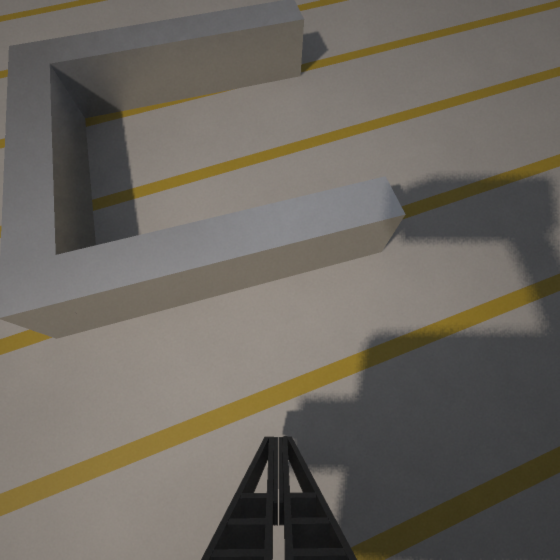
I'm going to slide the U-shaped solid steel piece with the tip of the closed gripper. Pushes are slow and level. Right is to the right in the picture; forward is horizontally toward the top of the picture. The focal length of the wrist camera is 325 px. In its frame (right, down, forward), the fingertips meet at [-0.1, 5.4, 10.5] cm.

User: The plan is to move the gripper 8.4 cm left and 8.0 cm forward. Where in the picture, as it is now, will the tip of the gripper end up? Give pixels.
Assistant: [76, 230]

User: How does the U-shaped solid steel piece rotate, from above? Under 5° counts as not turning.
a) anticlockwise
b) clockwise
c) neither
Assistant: b
